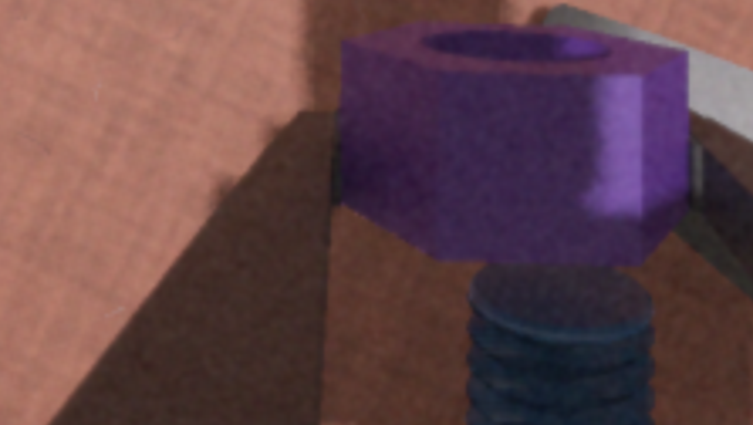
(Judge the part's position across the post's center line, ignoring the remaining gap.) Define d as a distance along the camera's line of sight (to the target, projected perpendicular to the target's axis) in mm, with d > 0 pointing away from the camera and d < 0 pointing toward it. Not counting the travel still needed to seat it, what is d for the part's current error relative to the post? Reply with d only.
-3

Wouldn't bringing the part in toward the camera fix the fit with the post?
No

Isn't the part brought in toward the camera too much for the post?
Yes

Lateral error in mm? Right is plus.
-6 mm

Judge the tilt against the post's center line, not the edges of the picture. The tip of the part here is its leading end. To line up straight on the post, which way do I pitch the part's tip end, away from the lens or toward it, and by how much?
Away from the lens, 2.5°

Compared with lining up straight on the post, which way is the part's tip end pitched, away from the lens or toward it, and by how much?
Toward the lens, 2.5°
